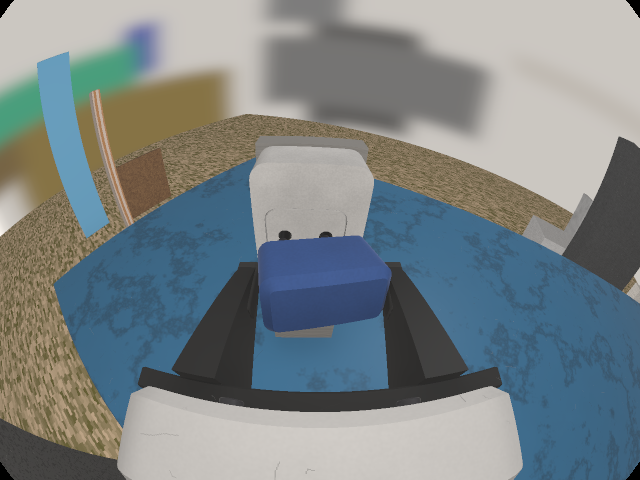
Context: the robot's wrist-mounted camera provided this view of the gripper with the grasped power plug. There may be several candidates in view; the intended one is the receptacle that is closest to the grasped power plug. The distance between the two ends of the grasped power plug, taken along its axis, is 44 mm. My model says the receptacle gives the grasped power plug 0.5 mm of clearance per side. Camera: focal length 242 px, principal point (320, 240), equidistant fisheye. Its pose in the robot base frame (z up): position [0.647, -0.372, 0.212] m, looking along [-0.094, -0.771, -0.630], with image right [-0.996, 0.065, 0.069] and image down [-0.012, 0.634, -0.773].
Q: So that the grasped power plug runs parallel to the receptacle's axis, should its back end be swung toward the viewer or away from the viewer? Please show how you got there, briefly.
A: Tip at (303, 240)
30 mm back along its center line: (319, 279)
If it were straight, that would be at (303, 294)
The difference has a component of 12.0 px toward the viewer
At about 1.83 px/mm, that's 12.0 / 1.83 = 6.6 mm
Its back end leans asin(6.6 / 30) = 13° that way, so its tip points away from the viewer
Answer: Away

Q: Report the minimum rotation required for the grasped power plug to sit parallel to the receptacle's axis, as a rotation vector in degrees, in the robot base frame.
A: [-13, 0, -10]

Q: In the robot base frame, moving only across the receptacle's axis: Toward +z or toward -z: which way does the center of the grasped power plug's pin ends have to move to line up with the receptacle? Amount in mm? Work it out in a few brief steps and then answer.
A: Move to the right ≈ 0.7 mm, along [-1.00, 0.02, 0.03]
Move away from the viewer ≈ 1.7 mm, along [-0.03, 0.00, -1.00]
z: 0.7 × 0.03 + 1.7 × -1.0 = -1.7 mm
Answer: 1.7 mm -z

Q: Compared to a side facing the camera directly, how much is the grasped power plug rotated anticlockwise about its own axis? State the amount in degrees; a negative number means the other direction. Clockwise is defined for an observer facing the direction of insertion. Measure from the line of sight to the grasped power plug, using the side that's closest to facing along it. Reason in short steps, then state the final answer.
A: Across its tip, its midline runs from (277, 242) to (328, 238)
Square to the camera, that would run from (279, 249) to (327, 230)
So it's rolled about 20° clockwise
Answer: -20

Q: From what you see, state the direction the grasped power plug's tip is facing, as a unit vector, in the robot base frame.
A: [0.16, -0.96, -0.22]

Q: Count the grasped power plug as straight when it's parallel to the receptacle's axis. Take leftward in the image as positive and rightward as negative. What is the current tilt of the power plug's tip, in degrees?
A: 10°

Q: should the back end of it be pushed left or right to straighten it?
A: left

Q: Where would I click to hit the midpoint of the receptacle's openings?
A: (305, 236)

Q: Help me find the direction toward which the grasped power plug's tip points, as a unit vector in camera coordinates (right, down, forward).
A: [-0.23, -0.44, 0.87]

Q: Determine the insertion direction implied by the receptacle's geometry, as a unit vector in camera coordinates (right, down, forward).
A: [-0.05, -0.63, 0.77]

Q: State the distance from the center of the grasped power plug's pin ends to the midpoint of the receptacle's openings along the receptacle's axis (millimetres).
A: 5.2

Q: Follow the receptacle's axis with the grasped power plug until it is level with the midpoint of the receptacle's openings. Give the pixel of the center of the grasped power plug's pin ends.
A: (303, 233)

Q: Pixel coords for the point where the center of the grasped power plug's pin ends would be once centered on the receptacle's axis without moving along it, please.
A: (305, 243)
